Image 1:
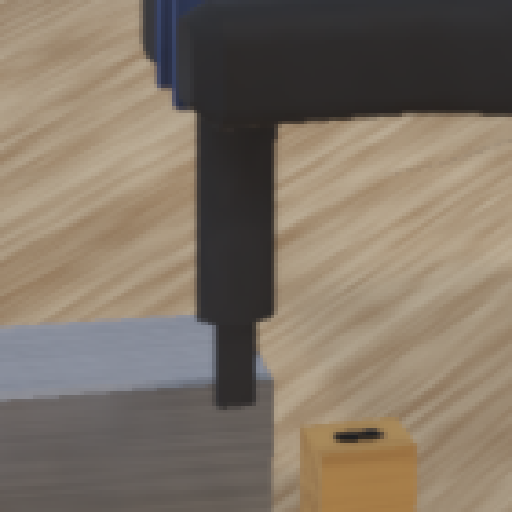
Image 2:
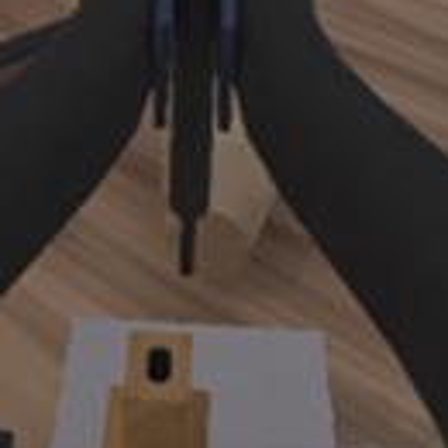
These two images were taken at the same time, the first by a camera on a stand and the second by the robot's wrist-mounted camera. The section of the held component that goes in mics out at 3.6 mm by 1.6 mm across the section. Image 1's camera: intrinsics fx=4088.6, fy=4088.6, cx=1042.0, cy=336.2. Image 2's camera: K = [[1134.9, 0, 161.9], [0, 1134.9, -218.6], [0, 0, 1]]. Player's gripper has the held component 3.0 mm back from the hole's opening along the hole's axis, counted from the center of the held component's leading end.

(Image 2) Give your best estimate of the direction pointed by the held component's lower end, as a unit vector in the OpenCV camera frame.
[-0.03, 0.95, 0.30]
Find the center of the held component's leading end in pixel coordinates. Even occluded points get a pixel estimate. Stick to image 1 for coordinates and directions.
(234, 404)
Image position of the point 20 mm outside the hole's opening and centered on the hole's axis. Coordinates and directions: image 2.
(165, 184)
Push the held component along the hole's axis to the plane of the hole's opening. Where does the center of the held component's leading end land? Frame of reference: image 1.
(234, 437)
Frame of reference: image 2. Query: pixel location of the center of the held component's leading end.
(186, 265)
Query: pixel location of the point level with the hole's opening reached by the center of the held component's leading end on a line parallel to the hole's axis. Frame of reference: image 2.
(185, 289)
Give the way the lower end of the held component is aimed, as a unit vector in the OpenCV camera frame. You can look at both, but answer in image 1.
[-0.08, 0.92, 0.37]
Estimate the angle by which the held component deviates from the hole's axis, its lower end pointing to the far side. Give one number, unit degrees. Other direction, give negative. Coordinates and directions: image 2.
0
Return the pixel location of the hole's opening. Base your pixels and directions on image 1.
(358, 435)
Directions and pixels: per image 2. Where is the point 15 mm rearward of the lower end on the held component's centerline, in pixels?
(191, 137)
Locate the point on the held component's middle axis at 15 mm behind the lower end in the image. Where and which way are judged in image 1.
(235, 234)
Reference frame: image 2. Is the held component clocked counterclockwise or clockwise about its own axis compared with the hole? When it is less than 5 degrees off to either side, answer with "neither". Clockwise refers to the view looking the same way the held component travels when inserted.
neither
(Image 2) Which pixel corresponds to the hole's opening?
(159, 364)
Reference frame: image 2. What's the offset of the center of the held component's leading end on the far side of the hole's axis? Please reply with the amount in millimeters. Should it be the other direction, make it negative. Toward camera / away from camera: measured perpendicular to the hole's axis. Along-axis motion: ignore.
10
